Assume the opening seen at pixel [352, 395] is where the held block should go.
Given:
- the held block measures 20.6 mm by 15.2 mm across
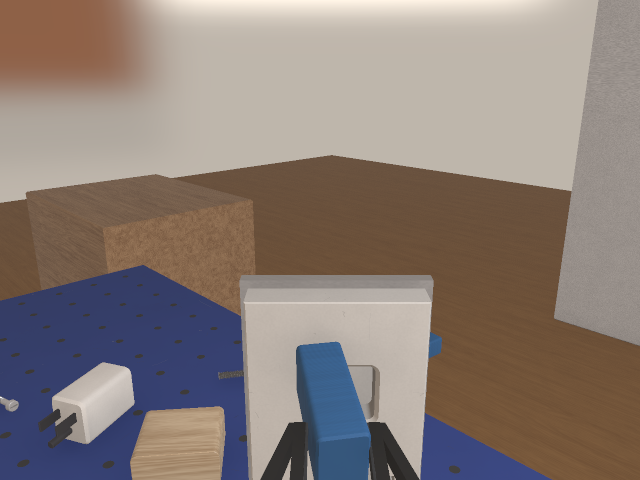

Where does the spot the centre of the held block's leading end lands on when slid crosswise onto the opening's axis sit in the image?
[352, 402]

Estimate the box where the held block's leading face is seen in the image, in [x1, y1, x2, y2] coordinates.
[297, 341, 338, 390]

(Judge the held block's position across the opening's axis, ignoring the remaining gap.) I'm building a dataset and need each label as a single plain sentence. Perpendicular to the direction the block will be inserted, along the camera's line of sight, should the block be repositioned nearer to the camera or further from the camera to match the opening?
It should be repositioned further from the camera.

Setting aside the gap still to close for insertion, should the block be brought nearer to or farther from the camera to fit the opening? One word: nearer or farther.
farther

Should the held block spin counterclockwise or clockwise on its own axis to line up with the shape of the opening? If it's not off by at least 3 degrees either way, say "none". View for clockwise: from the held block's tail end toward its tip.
none

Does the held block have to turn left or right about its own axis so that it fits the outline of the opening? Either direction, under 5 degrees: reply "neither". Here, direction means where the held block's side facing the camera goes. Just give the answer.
neither

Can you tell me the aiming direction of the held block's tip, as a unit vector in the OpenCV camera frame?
[-0.17, -0.44, 0.88]

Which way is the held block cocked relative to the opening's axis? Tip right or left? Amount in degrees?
left, 9 degrees

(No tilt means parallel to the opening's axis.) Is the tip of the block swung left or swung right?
It's swung left.

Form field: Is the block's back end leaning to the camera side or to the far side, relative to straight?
The back end leans 9° to the far side.

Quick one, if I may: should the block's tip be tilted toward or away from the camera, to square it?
Away

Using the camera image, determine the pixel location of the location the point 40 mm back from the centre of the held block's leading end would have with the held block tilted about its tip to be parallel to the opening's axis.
[317, 442]

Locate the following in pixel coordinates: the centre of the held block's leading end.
[317, 366]

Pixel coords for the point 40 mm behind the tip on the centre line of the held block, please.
[341, 458]

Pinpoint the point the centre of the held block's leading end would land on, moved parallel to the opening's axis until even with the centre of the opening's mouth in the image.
[317, 360]

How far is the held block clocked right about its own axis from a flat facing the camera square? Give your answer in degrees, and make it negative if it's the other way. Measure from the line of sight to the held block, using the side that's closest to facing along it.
12

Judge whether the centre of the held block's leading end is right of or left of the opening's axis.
left

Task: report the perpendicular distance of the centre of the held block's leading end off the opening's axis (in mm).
18.8 mm
